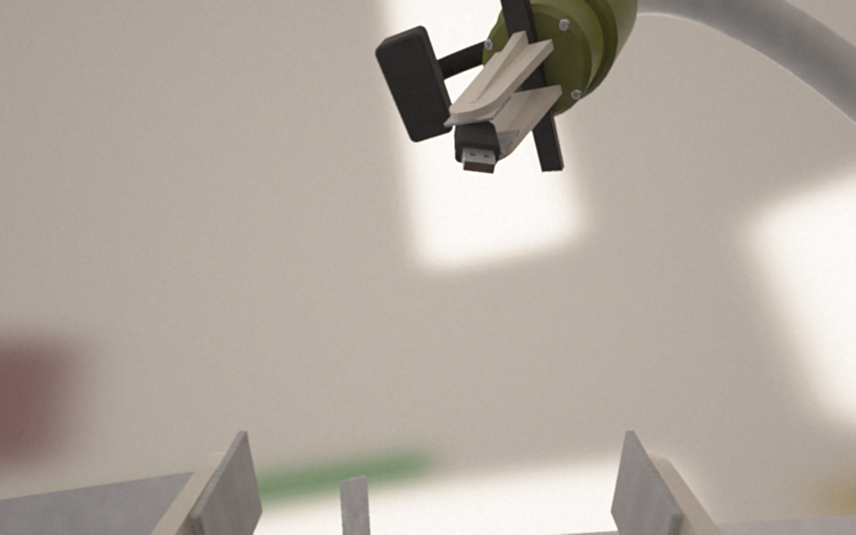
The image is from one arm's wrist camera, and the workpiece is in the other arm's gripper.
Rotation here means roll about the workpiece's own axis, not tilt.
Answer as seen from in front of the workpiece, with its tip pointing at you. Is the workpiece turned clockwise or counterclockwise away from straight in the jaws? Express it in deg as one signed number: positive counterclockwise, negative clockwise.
-27

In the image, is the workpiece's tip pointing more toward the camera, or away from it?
Toward
